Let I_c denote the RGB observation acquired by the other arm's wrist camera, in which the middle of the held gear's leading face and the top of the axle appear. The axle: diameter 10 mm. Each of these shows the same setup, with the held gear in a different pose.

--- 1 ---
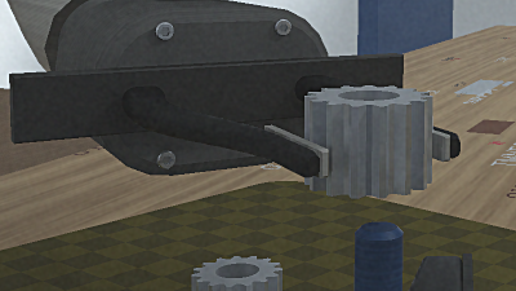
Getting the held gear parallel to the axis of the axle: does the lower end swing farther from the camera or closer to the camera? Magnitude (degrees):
0°

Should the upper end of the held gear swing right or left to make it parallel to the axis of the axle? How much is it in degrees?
0°

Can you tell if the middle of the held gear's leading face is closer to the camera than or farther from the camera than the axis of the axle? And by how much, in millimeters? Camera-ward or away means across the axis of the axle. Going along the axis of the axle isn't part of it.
Farther, 2.8 mm
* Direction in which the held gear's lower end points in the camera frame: [-0.02, 0.99, 0.11]
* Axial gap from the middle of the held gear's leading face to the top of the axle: 8.8 mm

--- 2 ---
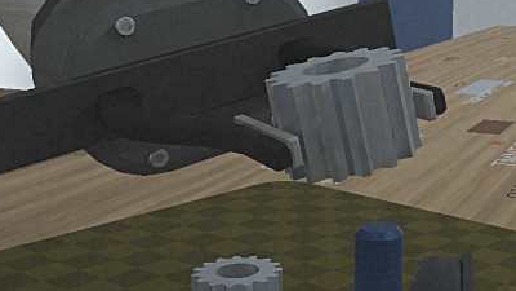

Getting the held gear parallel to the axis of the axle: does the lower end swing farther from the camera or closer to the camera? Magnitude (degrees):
Closer, 5°

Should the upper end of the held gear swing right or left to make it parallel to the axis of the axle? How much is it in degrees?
Right, 12°

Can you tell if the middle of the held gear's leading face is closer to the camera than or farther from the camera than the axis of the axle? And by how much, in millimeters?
Closer, 11.7 mm
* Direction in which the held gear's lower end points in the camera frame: [0.17, 0.96, 0.20]
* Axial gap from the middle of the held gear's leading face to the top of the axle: 17.3 mm

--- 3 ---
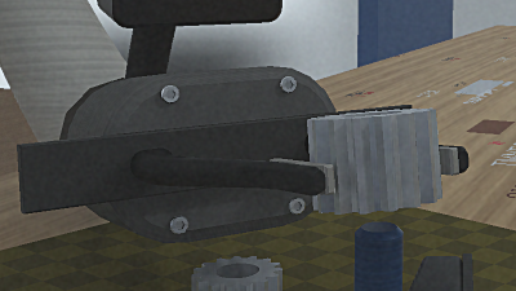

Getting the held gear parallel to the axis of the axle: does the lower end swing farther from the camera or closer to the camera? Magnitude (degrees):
Farther, 8°

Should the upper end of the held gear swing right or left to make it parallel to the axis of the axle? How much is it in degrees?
Right, 5°

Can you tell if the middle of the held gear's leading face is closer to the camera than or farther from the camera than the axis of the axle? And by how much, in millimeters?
Closer, 1.6 mm
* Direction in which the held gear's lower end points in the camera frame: [0.08, 1.00, -0.02]
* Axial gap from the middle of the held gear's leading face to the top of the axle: 5.5 mm

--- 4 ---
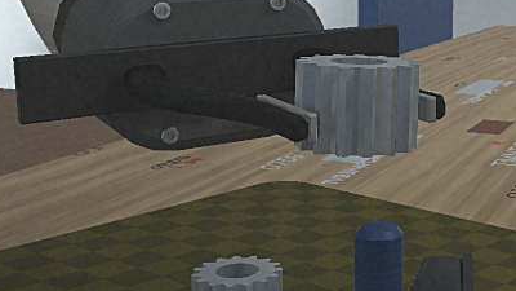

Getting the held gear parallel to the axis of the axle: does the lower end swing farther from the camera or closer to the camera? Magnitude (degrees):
Farther, 1°

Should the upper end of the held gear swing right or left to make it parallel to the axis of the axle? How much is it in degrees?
Left, 1°

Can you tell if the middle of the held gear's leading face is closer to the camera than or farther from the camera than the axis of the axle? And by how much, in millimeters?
Farther, 10.1 mm
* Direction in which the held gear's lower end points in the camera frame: [-0.04, 1.00, 0.09]
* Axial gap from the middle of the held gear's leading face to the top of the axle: 14.9 mm
